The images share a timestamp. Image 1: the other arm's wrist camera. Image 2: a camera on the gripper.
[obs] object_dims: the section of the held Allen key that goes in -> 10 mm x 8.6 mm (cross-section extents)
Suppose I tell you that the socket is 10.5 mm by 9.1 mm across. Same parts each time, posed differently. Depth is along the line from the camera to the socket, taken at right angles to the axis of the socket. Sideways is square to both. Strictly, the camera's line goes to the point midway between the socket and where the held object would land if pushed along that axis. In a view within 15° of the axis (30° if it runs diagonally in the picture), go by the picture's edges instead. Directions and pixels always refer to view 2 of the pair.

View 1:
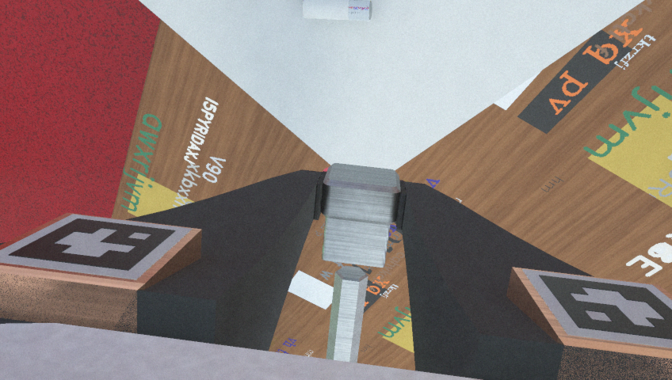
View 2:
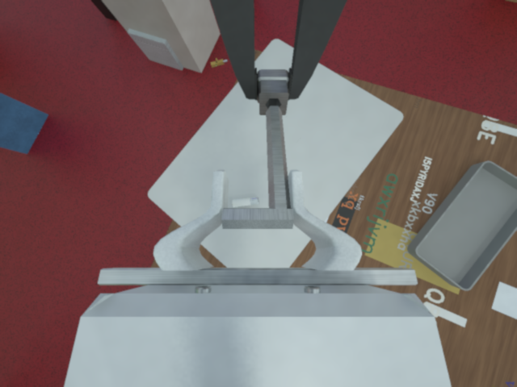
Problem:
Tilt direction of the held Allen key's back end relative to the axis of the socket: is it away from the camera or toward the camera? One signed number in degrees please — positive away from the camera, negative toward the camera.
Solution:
0

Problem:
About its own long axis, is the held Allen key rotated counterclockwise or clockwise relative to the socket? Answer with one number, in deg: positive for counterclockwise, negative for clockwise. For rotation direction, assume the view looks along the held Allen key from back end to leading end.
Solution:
0
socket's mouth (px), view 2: (273, 104)
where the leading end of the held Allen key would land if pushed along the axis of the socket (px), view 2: (273, 104)
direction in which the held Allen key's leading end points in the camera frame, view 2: [0.00, -0.86, 0.52]

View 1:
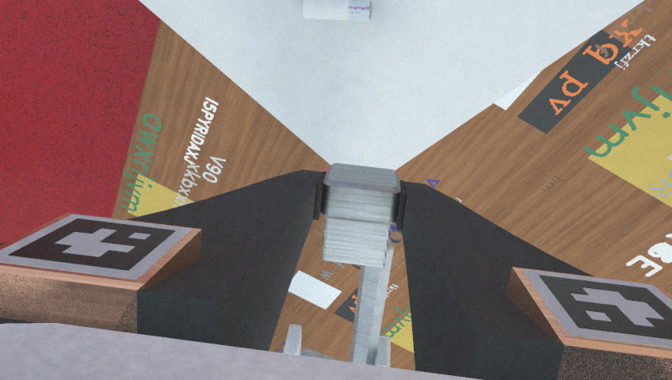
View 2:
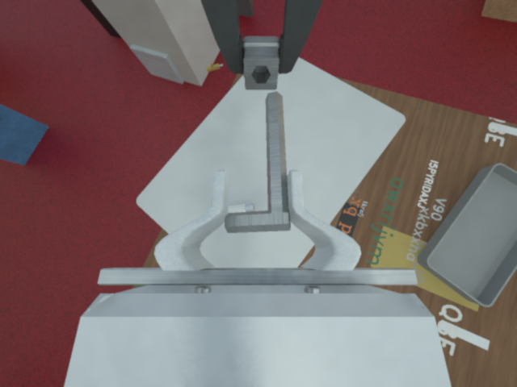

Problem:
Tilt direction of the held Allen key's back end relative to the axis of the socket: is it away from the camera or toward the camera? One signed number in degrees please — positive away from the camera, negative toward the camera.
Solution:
16

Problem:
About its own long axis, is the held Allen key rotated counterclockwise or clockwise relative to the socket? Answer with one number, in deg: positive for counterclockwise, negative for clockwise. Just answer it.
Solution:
15
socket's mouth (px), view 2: (261, 74)
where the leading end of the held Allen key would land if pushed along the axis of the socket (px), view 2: (273, 95)
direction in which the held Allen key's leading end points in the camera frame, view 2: [-0.01, -0.95, 0.32]

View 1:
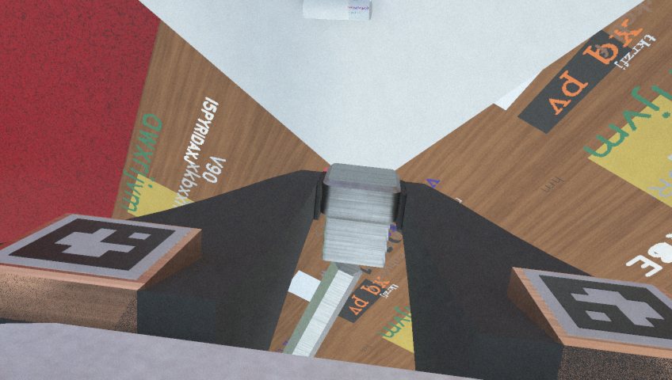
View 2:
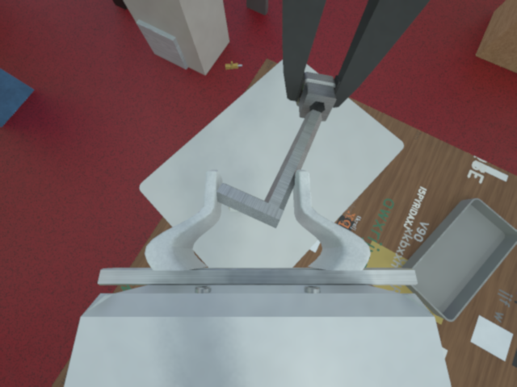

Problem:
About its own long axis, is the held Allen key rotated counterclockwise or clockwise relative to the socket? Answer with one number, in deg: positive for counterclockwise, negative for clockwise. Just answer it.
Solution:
2
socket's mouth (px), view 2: (317, 108)
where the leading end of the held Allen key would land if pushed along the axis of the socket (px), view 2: (313, 110)
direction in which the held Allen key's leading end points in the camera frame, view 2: [0.41, -0.78, 0.47]

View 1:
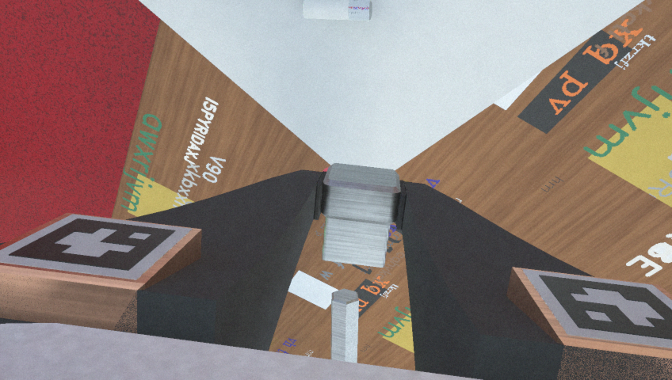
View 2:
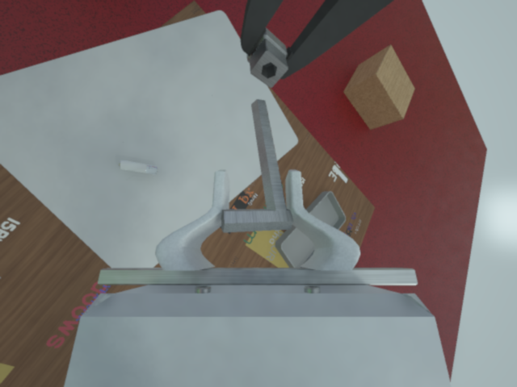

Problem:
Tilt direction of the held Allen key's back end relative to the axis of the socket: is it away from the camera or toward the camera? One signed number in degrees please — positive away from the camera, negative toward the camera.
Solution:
3

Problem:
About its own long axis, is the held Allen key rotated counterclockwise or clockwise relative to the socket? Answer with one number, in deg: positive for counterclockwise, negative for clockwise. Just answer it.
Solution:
21
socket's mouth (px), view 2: (269, 70)
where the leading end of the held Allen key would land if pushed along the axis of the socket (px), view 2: (256, 82)
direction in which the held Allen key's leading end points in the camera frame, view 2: [-0.12, -0.90, 0.42]

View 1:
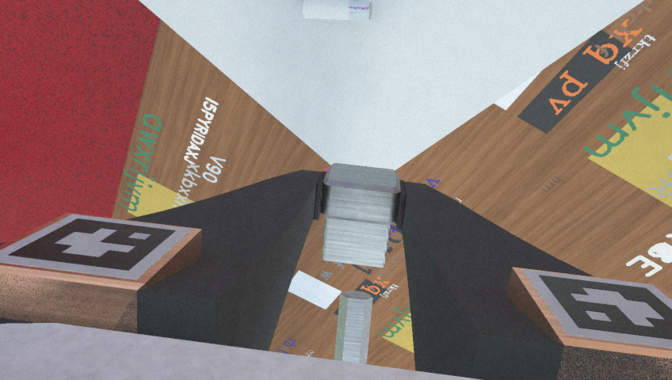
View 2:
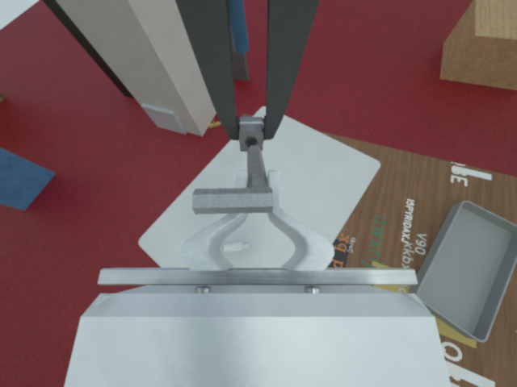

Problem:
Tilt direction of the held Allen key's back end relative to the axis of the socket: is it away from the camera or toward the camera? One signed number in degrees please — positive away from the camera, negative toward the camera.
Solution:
-17

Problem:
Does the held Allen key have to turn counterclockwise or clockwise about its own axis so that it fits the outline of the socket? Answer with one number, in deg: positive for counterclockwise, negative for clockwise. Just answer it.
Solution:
1
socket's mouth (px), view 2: (251, 142)
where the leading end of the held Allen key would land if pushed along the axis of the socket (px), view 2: (254, 141)
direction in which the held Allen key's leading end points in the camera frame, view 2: [-0.04, -0.44, 0.90]

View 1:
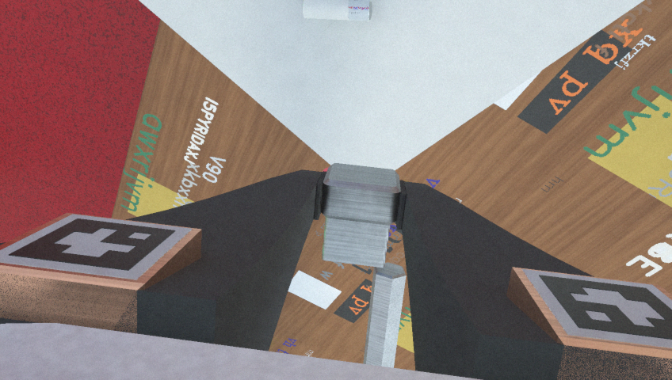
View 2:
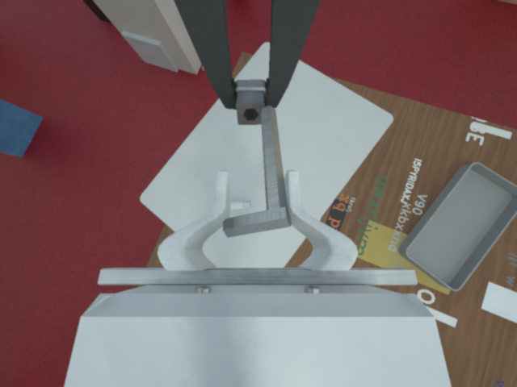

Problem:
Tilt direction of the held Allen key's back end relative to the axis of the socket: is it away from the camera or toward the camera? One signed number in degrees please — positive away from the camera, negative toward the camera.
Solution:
0

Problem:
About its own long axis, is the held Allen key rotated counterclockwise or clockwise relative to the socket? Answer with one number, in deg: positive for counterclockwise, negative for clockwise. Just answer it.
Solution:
22
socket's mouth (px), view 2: (250, 114)
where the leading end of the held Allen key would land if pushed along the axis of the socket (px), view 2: (267, 109)
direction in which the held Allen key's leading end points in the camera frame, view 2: [-0.03, -0.86, 0.52]
